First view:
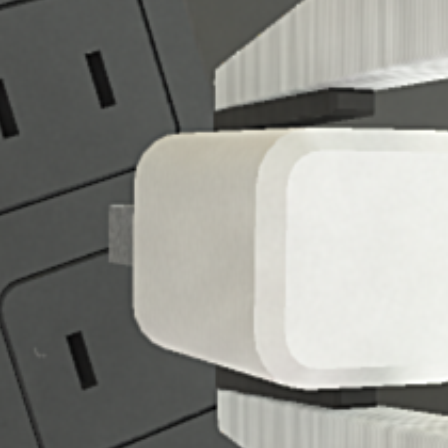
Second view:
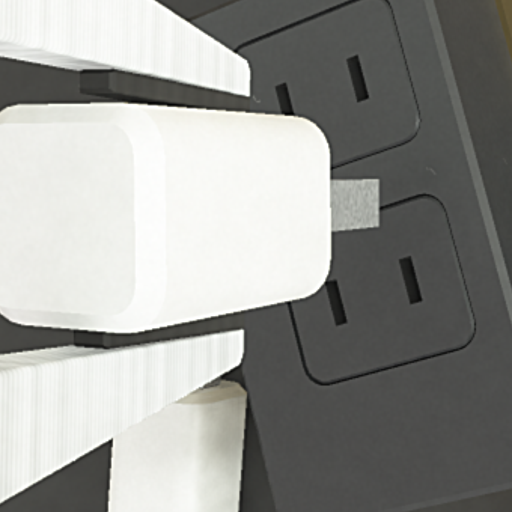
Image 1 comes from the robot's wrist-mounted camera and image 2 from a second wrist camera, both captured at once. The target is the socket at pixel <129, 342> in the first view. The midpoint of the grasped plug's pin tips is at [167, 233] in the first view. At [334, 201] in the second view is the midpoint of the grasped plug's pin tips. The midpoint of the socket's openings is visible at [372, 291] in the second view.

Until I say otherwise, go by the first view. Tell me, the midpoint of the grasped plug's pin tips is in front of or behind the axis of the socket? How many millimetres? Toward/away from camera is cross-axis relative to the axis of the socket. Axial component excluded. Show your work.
The first view: tip at [167, 233], socket at [129, 342]
The second view: tip at [334, 201], socket at [372, 291]
Let g be the gap along the axis, d the offset away from the first view's camera, and s the offset downward in the first view
s ≈ -12.9 mm
In the first view it looks 2.6 mm out along the axis: 0.37 g + 0.92 d + 0.09 s = 2.6
In the second view it looks 3.8 mm out along the axis: 0.44 g - 0.87 d + 0.19 s = 3.8
Solving: g = 12.4 mm, d = -0.9 mm
Final answer: In front, 0.9 mm

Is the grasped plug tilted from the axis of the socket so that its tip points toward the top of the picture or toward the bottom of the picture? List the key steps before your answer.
Tip at [167, 233]
50 mm back along its center line: [380, 258]
If it were straight, that would be at [401, 225]
The difference has a component of 34.5 px toward the bottom of the picture
At about 11.92 px/mm, that's 34.5 / 11.92 = 2.9 mm
Its tail end leans asin(2.9 / 50) = 3° that way, so its tip points toward the top of the picture
Final answer: Up

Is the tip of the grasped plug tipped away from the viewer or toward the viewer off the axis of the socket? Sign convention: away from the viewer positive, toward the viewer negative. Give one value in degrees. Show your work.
Tip at [167, 233]
50 mm back along its center line: [380, 258]
If it were straight, that would be at [401, 225]
The difference has a component of 18.4 px toward the viewer
At about 10.25 px/mm, that's 18.4 / 10.25 = 1.8 mm
Its tail end leans asin(1.8 / 50) = 2° that way, so its tip points away from the viewer
Final answer: 2

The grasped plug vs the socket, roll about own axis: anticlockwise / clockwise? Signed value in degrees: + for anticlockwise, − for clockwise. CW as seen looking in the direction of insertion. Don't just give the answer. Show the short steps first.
Across its tip, its midline runs from [167, 260] to [168, 205]
Matched to the socket, that would run from [175, 259] to [160, 206]
So it's rolled about 18° clockwise
Final answer: -18
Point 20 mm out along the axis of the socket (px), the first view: [197, 351]
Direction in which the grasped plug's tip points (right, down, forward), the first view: [-0.40, -0.03, 0.92]
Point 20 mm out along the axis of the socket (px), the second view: [304, 299]
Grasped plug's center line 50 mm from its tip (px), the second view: [65, 217]
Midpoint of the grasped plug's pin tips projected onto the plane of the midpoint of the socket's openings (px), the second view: [374, 203]
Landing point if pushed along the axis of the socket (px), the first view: [127, 234]

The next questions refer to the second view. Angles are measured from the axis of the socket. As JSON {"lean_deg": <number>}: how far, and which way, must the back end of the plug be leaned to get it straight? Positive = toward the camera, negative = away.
{"lean_deg": 2}

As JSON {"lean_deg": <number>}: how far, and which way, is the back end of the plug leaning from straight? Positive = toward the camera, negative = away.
{"lean_deg": -2}
